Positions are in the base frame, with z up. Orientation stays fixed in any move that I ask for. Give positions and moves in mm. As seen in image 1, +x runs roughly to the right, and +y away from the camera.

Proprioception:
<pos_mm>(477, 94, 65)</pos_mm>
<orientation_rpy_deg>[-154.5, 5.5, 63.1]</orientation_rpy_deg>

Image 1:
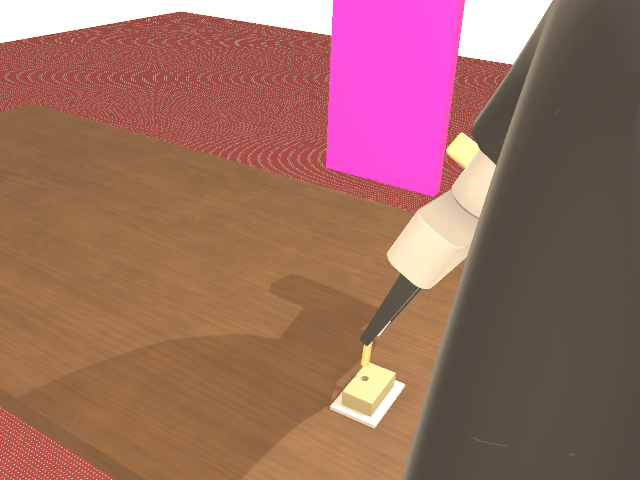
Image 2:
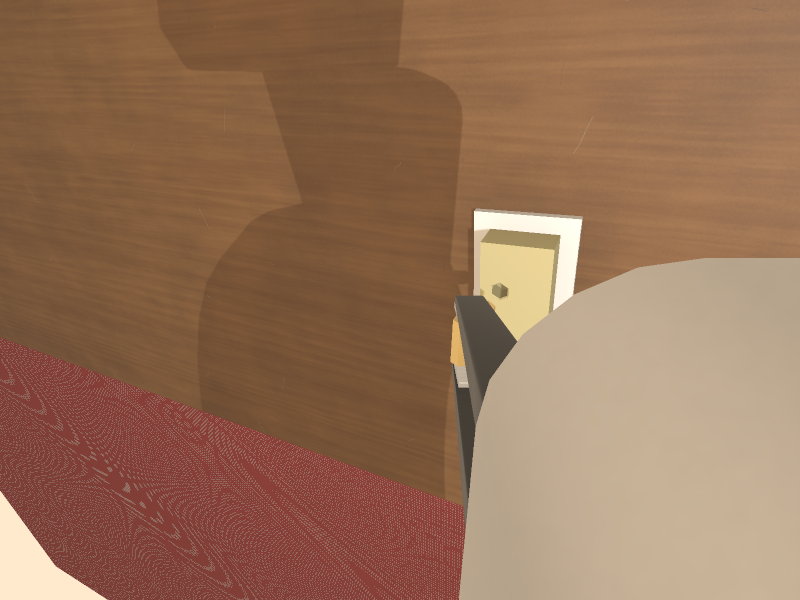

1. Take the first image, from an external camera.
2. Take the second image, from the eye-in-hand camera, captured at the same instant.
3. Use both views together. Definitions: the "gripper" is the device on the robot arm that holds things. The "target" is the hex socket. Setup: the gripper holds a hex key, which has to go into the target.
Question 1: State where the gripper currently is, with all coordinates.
(477, 94, 65)
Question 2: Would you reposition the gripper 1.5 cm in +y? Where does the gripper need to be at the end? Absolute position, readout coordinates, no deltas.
(477, 109, 65)
